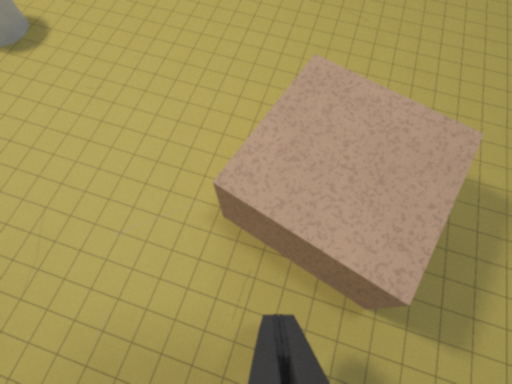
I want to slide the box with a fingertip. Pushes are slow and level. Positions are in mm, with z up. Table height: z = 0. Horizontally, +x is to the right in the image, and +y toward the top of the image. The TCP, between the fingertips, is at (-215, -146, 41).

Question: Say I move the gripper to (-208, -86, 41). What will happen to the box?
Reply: It slides, and turns clockwise by about 15° (seen from above).

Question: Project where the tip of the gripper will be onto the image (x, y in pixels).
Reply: (287, 196)

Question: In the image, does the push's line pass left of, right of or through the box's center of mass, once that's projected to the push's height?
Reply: Left of it
